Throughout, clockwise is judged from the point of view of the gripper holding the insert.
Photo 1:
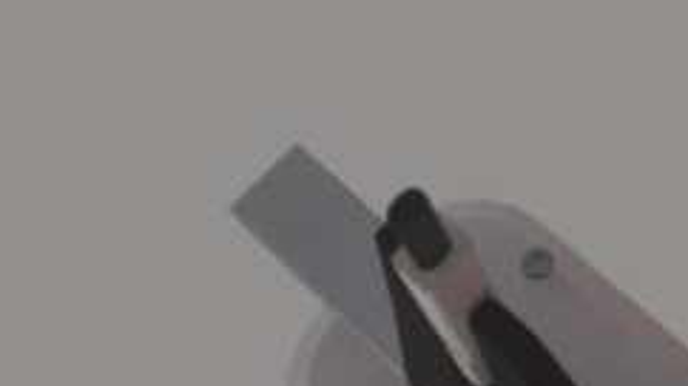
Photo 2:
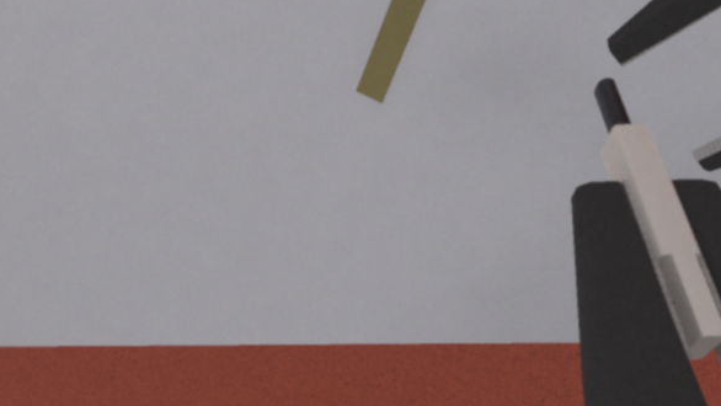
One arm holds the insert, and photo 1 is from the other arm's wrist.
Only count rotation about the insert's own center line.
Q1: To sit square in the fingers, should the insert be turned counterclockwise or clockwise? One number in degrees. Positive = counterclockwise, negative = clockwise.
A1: 0
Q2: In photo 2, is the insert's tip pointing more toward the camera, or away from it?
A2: away
